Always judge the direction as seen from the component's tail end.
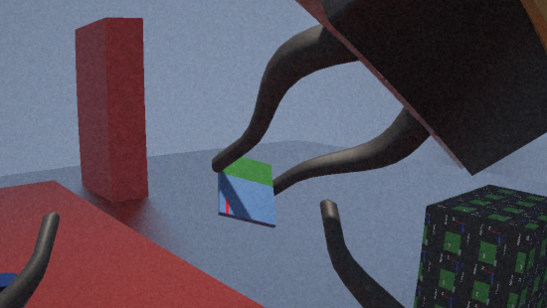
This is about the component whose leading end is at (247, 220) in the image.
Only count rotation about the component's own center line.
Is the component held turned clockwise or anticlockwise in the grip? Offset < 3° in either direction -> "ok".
Clockwise
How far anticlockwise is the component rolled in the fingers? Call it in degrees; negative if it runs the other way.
-20
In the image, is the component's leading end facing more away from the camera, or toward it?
Toward
